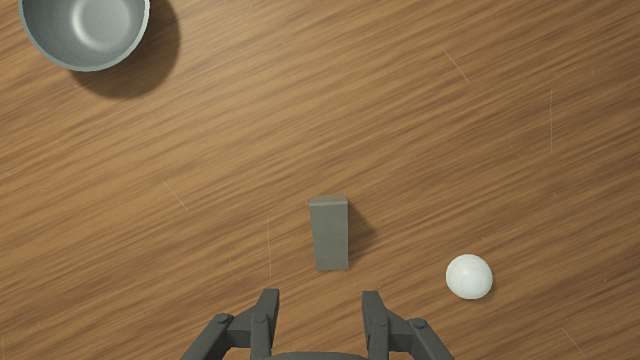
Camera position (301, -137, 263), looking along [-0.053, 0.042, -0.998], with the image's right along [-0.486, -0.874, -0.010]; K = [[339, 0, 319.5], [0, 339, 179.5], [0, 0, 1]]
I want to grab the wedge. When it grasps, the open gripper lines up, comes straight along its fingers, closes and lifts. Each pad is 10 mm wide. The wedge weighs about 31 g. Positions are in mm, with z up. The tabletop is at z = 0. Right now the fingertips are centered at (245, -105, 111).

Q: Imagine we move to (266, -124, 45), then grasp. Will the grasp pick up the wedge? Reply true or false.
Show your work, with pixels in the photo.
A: Open fingertips: (302, 214) and (360, 215)
Their height above the table: 45 mm
Way in: clear.
Between the pads: nothing. They close 5 mm short of it.
Answer: false
